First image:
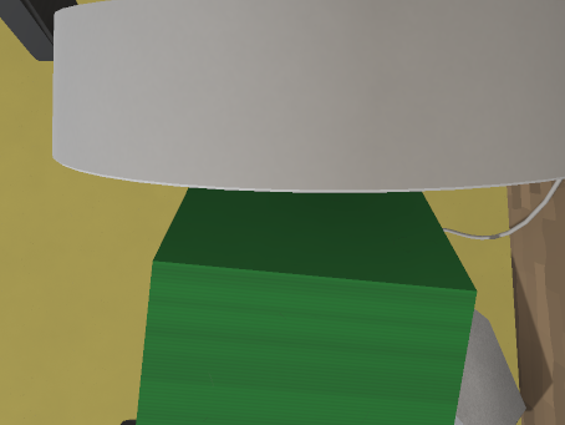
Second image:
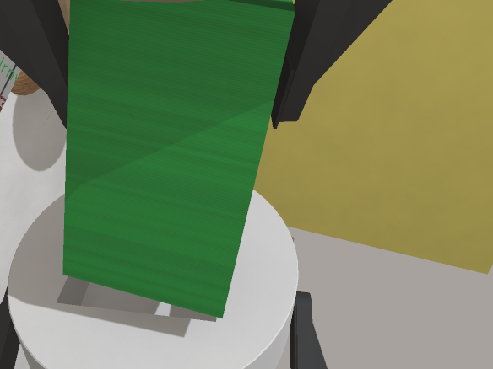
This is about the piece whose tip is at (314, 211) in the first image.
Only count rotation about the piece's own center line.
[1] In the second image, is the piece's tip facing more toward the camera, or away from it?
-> Away

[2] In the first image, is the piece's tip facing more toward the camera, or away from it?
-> Toward

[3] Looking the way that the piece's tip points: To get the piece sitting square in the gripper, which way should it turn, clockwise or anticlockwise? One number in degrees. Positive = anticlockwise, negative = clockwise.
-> 13

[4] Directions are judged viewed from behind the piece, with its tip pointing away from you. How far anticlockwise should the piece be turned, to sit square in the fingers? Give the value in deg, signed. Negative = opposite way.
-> 13

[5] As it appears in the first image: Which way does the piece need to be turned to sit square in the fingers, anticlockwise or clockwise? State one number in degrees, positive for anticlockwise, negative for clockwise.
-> -13
